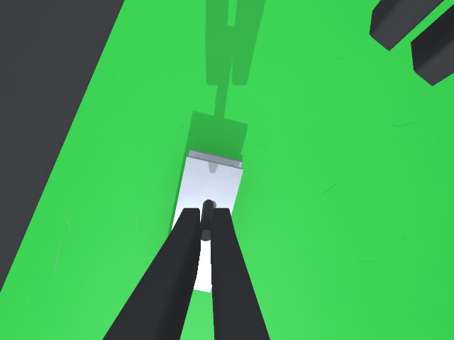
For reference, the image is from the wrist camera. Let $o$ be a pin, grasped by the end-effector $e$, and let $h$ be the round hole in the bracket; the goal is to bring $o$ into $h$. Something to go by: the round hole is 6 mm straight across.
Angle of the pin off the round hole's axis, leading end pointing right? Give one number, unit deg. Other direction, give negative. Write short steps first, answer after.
Leading end at [208, 202]
30 mm back along its center line: [205, 231]
If it were straight, that would be at [204, 231]
The difference has a component of 1.3 px right
At about 2.35 px/mm, that's 1.3 / 2.35 = 0.6 mm
Its tail end leans asin(0.6 / 30) = 1° that way, so its leading end points left
Answer: -1
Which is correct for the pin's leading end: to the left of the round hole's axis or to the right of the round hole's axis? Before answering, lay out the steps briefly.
Leading end at [208, 202], round hole at [211, 205]
Gap along the axis ≈ 10.7 mm
Pushed straight in, it lands at [209, 194]
Its miss has a component of 2.6 px left
Scale that way ≈ 1.79 px/mm
Offset = 2.6 / 1.79 = 1.5 mm
Answer: Left
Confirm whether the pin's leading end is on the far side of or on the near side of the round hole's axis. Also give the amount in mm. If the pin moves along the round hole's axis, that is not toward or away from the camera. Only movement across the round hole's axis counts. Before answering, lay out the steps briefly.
Leading end at [208, 202], round hole at [211, 205]
Gap along the axis ≈ 10.7 mm
Pushed straight in, it lands at [209, 194]
Its miss has a component of 10.5 px to the near side
Scale that way ≈ 1.64 px/mm
Offset = 10.5 / 1.64 = 6.4 mm
Answer: Near side, 6.4 mm
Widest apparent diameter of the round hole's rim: 11 px
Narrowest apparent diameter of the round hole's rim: 10 px
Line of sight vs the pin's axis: 25°
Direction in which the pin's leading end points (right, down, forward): [-0.02, -0.32, 0.95]
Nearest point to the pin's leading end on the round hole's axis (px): [210, 213]
